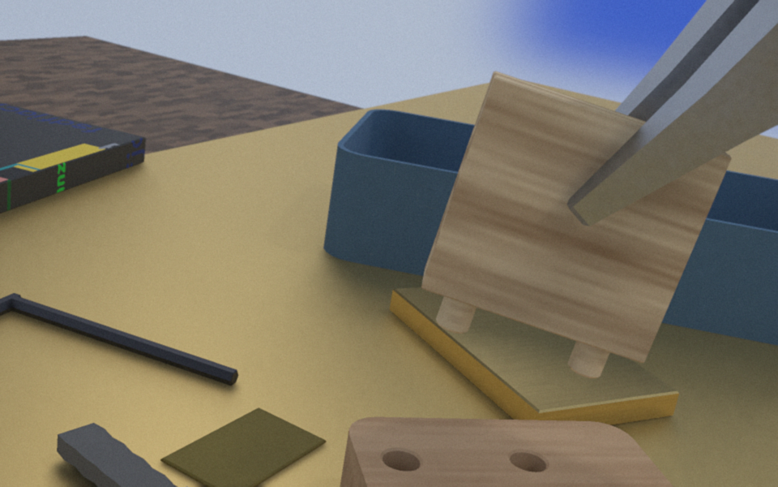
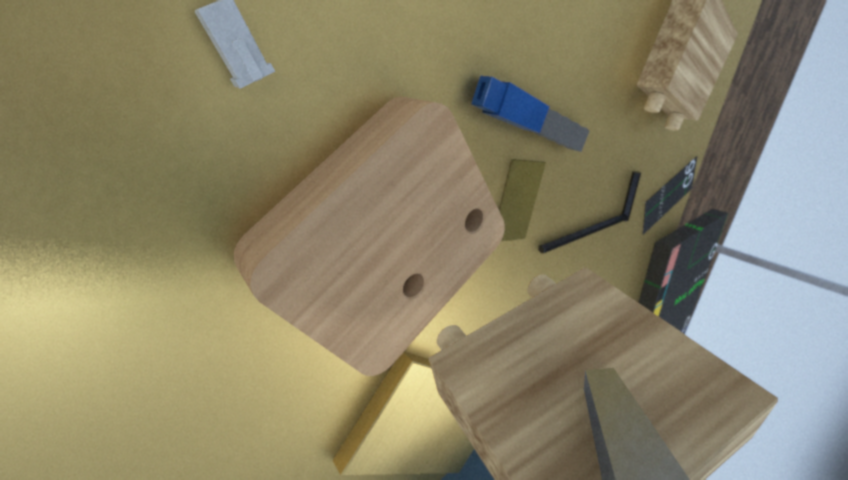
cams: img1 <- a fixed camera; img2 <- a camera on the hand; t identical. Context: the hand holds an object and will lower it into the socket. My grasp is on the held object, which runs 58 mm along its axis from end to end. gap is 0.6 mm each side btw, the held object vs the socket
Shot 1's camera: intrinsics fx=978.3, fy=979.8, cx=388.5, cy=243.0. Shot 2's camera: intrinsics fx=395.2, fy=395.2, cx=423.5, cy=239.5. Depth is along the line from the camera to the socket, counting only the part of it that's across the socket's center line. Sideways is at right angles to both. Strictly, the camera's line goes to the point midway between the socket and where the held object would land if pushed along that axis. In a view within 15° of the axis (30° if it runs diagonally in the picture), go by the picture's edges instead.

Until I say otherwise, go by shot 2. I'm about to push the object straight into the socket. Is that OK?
No. Tilt the object's rear end 9° up in the image and 2° away from the camera, pivoting on its leading end. Twist it 19° counterclockwise, as seen from its rear end. Move the object 7 mm up in the image and 2 mm away from the camera. Then guide it straight in.
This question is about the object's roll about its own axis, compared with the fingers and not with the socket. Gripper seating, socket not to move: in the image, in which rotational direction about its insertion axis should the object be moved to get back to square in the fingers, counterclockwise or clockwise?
Counterclockwise
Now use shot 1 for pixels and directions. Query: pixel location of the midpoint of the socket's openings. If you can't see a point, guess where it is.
[466, 459]
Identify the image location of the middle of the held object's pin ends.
[517, 348]
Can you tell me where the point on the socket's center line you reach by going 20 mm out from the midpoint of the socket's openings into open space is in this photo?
[481, 385]
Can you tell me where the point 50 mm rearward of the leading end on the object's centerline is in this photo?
[595, 146]
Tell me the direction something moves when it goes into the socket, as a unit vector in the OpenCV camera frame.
[-0.15, 0.93, 0.32]
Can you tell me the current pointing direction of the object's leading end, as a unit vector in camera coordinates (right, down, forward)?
[-0.31, 0.91, 0.27]
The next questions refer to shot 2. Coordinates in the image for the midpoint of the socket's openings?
[445, 252]
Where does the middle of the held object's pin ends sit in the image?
[493, 308]
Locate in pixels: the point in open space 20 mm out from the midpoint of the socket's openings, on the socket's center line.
[485, 277]
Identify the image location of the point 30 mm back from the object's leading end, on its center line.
[569, 384]
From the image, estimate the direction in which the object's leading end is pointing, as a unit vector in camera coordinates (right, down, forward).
[-0.47, -0.48, 0.74]
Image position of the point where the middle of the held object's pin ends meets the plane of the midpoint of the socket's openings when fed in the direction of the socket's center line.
[432, 267]
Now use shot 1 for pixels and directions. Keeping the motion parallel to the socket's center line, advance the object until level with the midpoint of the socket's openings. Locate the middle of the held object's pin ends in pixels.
[493, 460]
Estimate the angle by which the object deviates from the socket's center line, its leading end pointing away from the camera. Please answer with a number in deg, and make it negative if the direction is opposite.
-4
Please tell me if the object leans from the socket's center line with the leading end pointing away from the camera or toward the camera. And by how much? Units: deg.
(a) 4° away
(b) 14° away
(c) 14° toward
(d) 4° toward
d
